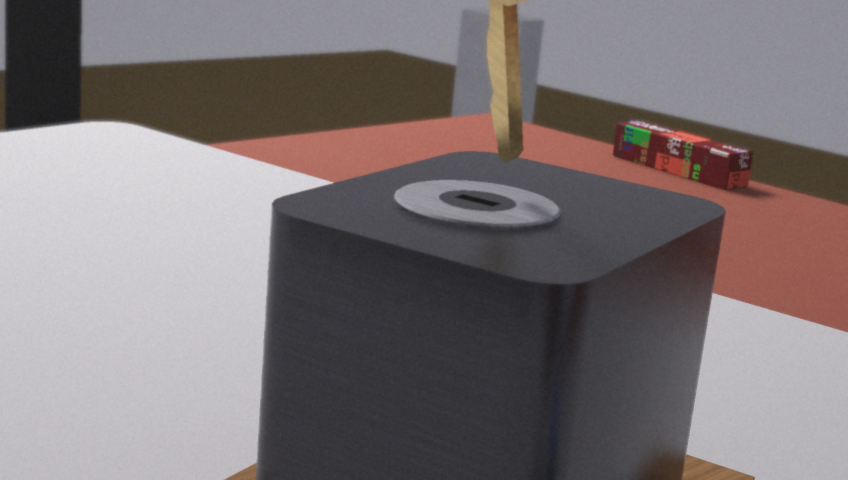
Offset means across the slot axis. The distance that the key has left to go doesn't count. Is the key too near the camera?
No

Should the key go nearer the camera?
Yes

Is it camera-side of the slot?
No.

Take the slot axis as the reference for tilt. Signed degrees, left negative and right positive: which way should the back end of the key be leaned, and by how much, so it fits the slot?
+8.0°

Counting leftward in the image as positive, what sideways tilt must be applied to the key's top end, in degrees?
-8.0°

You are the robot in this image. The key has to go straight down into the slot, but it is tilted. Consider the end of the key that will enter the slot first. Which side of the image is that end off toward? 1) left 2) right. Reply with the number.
2

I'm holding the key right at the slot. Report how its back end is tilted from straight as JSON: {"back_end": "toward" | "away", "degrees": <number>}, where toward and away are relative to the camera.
{"back_end": "toward", "degrees": 19.8}

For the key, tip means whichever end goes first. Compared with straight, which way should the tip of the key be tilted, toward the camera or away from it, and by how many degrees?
Toward the camera, 19.8°

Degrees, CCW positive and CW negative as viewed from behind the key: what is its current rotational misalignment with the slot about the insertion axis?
-33.3°

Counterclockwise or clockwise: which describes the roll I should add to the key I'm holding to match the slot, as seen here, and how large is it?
Counterclockwise, 33.3°.

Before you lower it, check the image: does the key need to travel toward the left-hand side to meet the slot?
Yes

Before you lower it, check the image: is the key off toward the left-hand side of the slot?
No

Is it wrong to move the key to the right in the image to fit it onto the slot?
Yes
